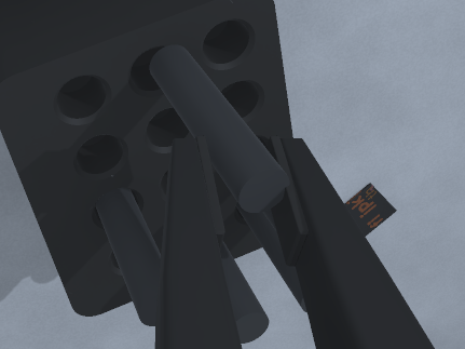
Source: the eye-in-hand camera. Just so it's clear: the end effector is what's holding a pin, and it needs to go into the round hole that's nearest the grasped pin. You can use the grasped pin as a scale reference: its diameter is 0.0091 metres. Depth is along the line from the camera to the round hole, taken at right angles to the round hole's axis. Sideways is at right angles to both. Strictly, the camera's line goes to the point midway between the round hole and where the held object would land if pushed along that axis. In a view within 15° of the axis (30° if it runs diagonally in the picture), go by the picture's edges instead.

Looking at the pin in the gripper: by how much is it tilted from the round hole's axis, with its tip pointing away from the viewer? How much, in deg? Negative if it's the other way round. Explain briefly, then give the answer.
Tip at x=169, y=63
30 mm back along its center line: x=240, y=158
If it were straight, that would be at x=235, y=156
The difference has a component of 4.1 px away from the viewer
At about 4.14 px/mm, that's 4.1 / 4.14 = 1.0 mm
Its tail end leans asin(1.0 / 30) = 2° that way, so its tip points toward the viewer
Final answer: -2

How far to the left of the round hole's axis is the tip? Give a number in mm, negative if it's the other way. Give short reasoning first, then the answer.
Tip at x=169, y=63, round hole at x=156, y=72
Gap along the axis ≈ 0.3 mm
Pushed straight in, it lands at x=169, y=62
Its miss has a component of 16.0 px to the right
Scale that way ≈ 4.77 px/mm
Offset = 16.0 / 4.77 = 3.4 mm
Final answer: -3.4

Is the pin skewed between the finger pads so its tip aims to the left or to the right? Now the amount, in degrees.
Left, 15 deg

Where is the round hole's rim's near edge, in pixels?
x=144, y=55
